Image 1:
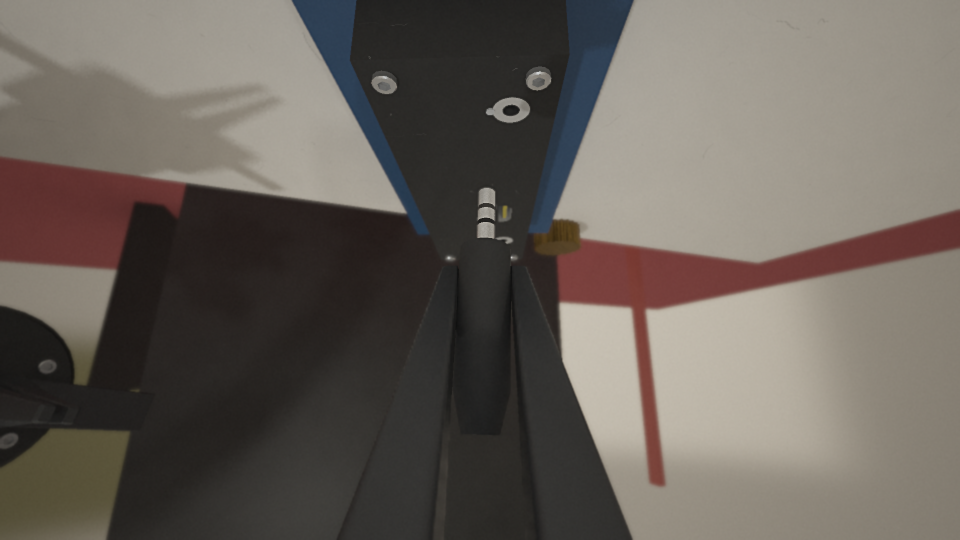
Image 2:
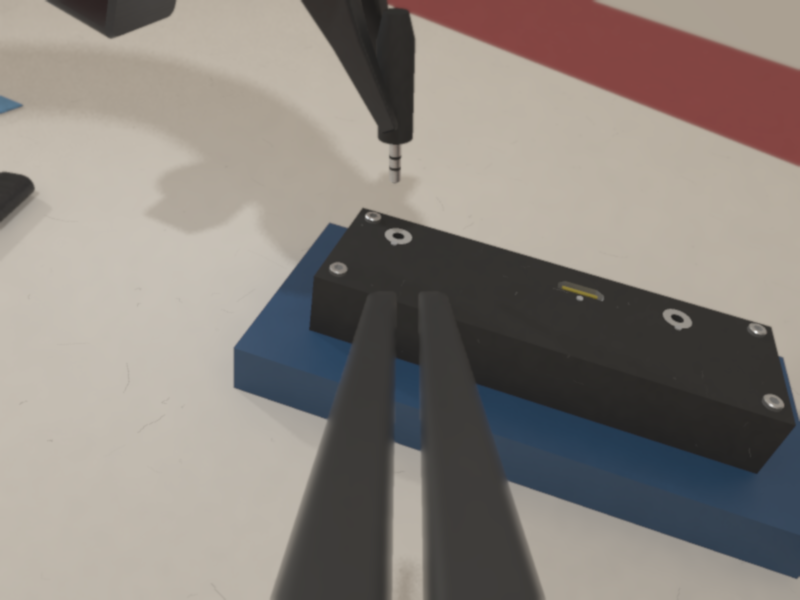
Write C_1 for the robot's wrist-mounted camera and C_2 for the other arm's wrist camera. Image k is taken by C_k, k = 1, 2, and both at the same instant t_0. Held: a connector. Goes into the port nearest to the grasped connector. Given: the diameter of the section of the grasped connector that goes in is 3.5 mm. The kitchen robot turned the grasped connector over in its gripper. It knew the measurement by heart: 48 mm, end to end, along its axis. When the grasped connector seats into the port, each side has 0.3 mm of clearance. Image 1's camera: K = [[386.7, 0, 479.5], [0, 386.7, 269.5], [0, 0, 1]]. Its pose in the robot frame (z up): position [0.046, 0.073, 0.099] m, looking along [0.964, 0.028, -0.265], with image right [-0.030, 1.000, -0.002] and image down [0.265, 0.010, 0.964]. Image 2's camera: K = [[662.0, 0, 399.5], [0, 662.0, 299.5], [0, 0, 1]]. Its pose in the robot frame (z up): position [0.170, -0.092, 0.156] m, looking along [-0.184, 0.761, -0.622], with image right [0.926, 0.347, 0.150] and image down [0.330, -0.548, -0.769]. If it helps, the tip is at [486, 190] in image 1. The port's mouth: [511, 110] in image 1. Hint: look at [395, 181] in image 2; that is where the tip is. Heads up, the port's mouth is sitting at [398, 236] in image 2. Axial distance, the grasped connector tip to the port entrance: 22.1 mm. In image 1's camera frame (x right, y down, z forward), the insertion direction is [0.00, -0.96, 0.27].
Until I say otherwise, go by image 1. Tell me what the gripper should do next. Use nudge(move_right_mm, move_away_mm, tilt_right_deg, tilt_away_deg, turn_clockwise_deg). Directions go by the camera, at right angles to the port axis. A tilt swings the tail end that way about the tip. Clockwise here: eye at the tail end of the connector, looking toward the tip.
nudge(5.6, 2.9, 1, 8, 0)
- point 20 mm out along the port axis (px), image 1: [512, 187]
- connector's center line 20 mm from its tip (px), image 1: [484, 277]
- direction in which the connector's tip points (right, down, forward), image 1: [0.03, -0.92, 0.40]
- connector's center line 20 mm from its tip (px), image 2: [395, 117]
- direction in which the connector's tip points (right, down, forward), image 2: [-0.01, 0.79, 0.61]
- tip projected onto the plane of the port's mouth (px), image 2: [384, 242]
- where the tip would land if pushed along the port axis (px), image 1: [486, 102]
